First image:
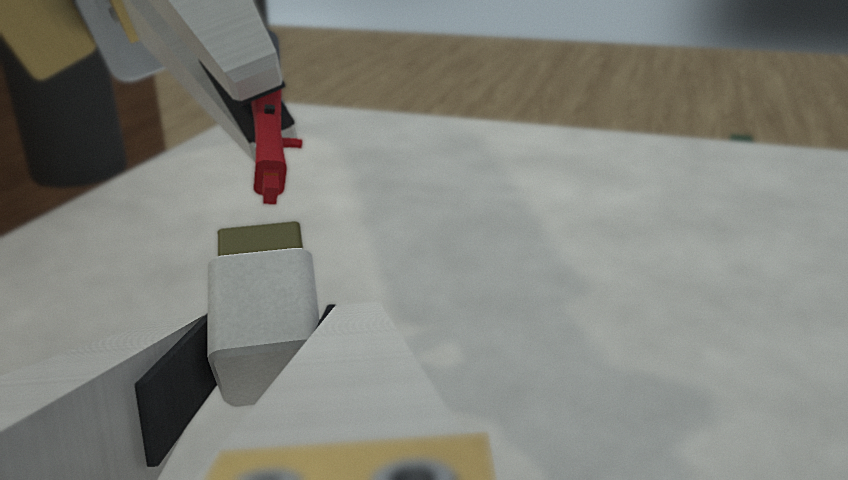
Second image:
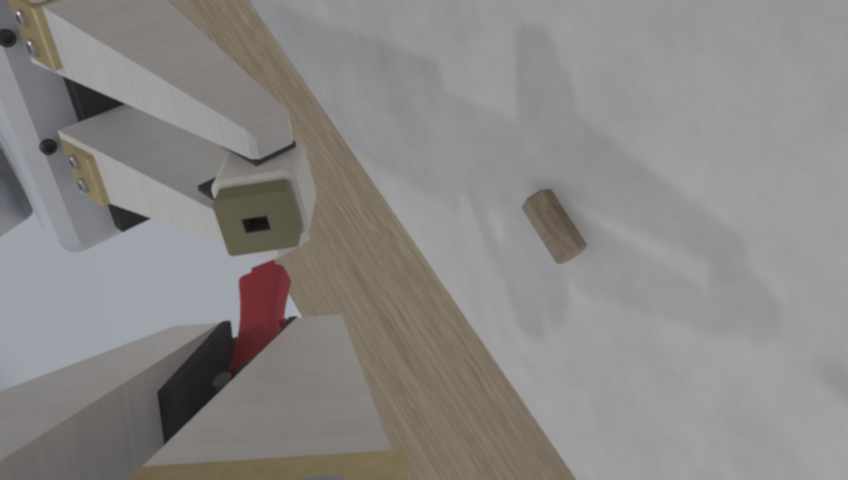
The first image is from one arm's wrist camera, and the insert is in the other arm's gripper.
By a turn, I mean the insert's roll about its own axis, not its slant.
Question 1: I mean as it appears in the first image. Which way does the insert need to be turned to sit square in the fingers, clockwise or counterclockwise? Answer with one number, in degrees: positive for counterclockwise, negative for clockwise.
16
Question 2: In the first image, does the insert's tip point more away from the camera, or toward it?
toward
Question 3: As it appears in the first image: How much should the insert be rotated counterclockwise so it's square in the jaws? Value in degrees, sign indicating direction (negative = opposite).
16
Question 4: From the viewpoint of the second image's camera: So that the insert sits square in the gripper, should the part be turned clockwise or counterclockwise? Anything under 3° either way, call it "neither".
clockwise
